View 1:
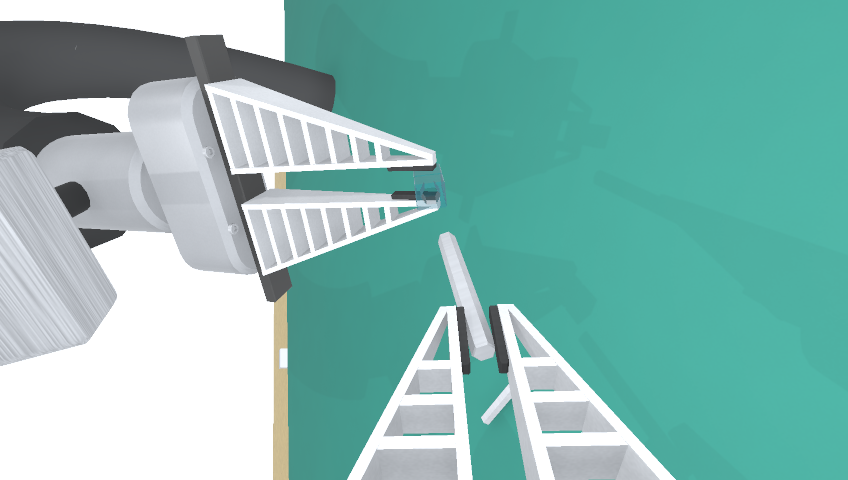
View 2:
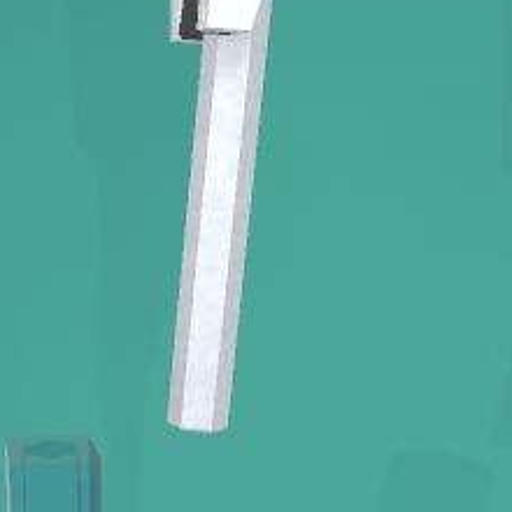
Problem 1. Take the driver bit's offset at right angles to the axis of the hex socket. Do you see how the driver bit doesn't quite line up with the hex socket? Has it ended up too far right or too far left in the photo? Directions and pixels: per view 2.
It's ended up too far right.

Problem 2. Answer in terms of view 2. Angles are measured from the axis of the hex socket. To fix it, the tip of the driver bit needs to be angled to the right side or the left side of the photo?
It needs to be angled to the right side.

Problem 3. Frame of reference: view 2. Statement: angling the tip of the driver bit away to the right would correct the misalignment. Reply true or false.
true

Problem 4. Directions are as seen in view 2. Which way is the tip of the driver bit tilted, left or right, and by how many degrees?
Left, 5 degrees

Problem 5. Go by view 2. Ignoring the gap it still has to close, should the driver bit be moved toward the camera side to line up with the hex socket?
Yes

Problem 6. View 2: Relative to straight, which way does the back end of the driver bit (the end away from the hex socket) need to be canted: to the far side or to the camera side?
Camera side
